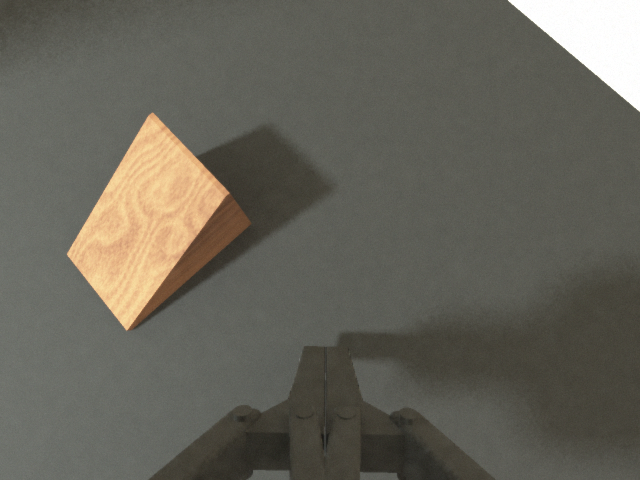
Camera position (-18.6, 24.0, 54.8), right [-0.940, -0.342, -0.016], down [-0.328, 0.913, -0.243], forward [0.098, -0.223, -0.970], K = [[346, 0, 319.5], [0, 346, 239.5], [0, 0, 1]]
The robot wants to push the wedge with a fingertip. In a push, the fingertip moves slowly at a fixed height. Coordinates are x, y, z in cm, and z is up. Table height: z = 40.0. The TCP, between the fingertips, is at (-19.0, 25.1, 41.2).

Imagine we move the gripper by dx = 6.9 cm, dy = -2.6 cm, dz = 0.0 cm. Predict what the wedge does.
It slides along with almost no turn.

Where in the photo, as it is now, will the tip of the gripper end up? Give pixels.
(188, 233)
